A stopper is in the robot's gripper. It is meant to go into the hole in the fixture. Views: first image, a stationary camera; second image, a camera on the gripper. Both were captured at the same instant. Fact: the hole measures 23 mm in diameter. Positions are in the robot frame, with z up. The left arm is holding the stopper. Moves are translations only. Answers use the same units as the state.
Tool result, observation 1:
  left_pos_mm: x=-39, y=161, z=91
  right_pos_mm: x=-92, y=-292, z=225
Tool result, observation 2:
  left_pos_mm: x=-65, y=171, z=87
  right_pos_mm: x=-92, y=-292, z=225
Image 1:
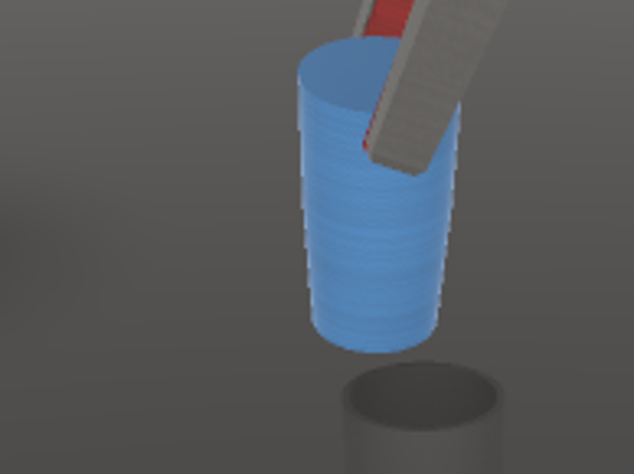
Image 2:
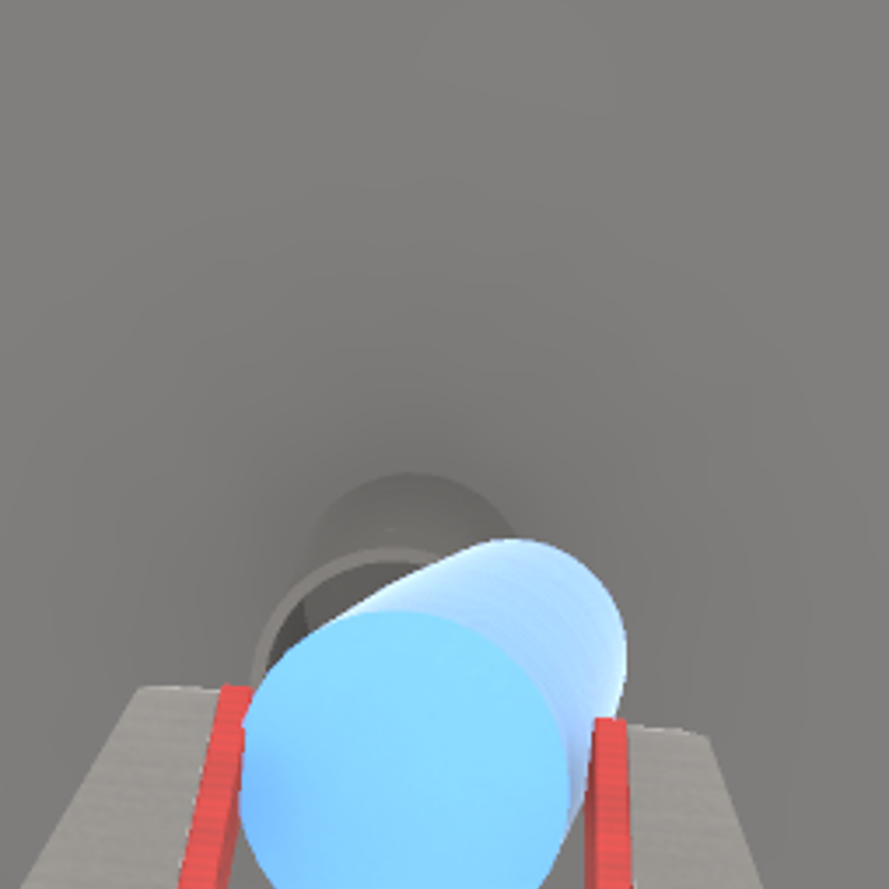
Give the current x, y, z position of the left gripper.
x=-65, y=171, z=87
